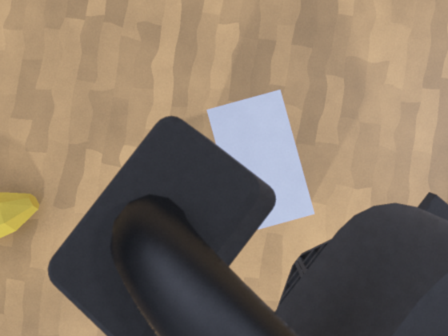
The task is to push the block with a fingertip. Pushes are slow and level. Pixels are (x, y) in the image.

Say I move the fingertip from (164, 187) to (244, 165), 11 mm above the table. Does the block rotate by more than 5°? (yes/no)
no

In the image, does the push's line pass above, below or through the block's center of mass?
Through it

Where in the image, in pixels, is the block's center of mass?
(260, 161)
